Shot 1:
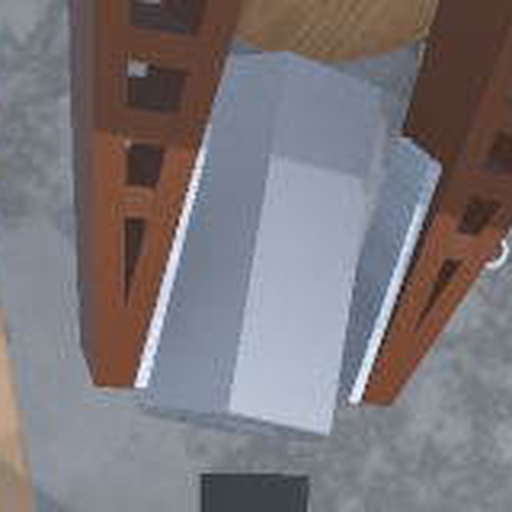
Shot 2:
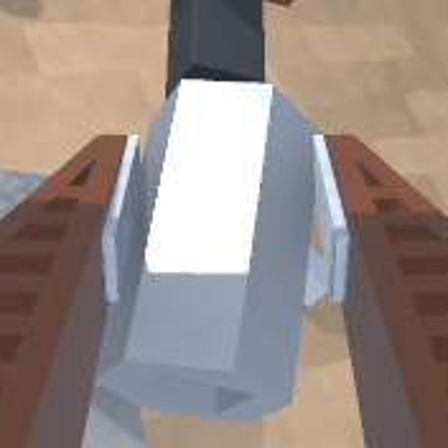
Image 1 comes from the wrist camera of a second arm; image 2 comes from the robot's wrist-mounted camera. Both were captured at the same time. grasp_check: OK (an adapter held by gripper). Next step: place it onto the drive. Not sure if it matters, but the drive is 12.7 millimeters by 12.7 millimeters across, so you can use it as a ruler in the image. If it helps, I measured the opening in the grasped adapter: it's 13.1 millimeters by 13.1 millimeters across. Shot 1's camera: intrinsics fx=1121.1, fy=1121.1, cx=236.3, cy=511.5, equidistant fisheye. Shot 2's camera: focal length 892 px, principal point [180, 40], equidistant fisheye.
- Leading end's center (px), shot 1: [231, 424]
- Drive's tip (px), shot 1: [254, 476]
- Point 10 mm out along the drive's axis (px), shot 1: [255, 395]
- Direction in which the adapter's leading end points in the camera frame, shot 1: [-0.16, 0.99, -0.01]
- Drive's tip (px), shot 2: [214, 92]
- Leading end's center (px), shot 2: [234, 125]
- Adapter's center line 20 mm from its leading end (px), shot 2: [216, 239]
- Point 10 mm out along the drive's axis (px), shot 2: [213, 147]
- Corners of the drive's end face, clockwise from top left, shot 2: [192, 63], [267, 81], [234, 118], [163, 102]
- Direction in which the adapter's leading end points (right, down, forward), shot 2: [0.16, -0.77, 0.62]
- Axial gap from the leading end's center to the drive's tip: 6 mm
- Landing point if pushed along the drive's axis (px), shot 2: [234, 92]
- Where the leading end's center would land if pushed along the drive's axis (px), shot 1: [230, 475]

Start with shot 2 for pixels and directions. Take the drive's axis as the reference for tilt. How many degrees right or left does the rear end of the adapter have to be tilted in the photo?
7° right.

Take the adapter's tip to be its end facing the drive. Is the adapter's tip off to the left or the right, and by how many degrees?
The right, 7°

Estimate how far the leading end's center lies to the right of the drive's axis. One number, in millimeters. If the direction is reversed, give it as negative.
+3

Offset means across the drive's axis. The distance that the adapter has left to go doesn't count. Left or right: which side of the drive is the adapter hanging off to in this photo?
right

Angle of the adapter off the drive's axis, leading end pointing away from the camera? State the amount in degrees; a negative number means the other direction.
+4

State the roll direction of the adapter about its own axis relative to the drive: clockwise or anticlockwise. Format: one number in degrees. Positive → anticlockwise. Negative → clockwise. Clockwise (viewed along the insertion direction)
-1

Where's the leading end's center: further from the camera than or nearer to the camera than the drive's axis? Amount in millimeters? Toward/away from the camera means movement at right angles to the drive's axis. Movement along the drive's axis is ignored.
0 mm
